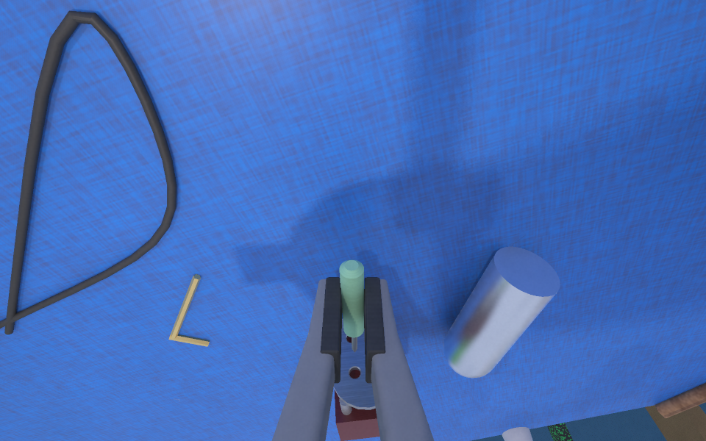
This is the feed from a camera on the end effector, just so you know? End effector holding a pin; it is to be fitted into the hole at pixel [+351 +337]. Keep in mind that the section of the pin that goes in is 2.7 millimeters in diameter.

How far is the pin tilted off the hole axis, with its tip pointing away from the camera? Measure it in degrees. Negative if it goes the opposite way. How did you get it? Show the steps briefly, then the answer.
Tip at [354, 352]
50 mm back along its center line: [352, 287]
If it were straight, that would be at [345, 285]
The difference has a component of 2.8 px towards the camera
At about 2.05 px/mm, that's 2.8 / 2.05 = 1.4 mm
Its rear end leans asin(1.4 / 50) = 2° that way, so its tip points away from the camera
Answer: +2
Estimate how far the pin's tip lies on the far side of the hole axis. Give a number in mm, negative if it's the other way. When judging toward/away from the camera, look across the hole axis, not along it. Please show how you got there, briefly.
Tip at [354, 352], hole at [351, 337]
Gap along the axis ≈ 9.7 mm
Pushed straight in, it lands at [356, 362]
Its miss has a component of 25.1 px towards the camera
Scale that way ≈ 1.82 px/mm
Offset = 25.1 / 1.82 = 13.8 mm
Answer: -13.8
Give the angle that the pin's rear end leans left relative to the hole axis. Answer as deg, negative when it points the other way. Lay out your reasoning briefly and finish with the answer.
Tip at [354, 352]
50 mm back along its center line: [352, 287]
If it were straight, that would be at [345, 285]
The difference has a component of 6.6 px right
At about 2.6 px/mm, that's 6.6 / 2.6 = 2.5 mm
Its rear end leans asin(2.5 / 50) = 3° that way, so its tip points left
Answer: -3
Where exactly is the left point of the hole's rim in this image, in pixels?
[346, 338]
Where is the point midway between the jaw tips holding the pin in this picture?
[353, 293]
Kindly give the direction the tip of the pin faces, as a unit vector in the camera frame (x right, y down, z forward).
[0.02, 0.74, 0.67]
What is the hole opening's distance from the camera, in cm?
20.1 cm
